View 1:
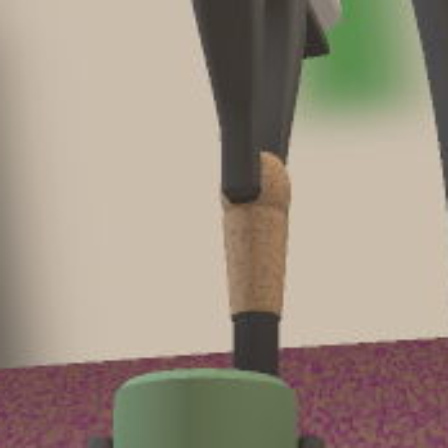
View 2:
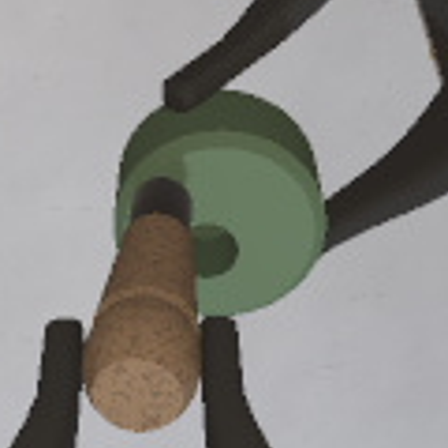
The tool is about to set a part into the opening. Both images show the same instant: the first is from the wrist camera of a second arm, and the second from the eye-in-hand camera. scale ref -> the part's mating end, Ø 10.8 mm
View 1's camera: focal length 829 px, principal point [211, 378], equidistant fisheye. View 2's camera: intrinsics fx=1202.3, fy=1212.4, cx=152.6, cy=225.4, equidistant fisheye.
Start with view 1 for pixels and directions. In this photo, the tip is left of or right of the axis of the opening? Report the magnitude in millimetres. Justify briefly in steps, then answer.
Tip at [256, 378], opening at [194, 389]
Gap along the axis ≈ 3.3 mm
Pushed straight in, it lands at [256, 392]
Its miss has a component of 62.5 px right
Scale that way ≈ 4.46 px/mm
Offset = 62.5 / 4.46 = 14.0 mm
Answer: Right, 14.0 mm

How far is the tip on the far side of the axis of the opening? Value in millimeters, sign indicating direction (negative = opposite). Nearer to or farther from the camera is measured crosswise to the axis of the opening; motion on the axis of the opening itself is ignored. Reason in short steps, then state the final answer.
View 1: tip at [256, 378], opening at [194, 389]
View 2: tip at [162, 202], opening at [206, 251]
Let g be the gap along the axis, d the offset away from view 1's camera, and s the offset to the right in view 1
s ≈ 14.0 mm
In view 1 it looks 2.7 mm out along the axis: 0.98 g - 0.2 d + 0.01 s = 2.7
In view 2 it looks -7.7 mm across the axis (right is positive): -0.95 d - 0.32 s = -7.7
Solving: g = 3.3 mm, d = 3.4 mm
Answer: 3.4
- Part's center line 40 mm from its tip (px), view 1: [255, 218]
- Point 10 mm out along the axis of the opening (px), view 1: [194, 346]
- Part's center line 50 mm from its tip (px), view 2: [140, 374]
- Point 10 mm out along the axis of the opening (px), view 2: [207, 280]
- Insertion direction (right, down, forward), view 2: [0.03, -0.50, 0.86]
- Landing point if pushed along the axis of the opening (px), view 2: [162, 193]
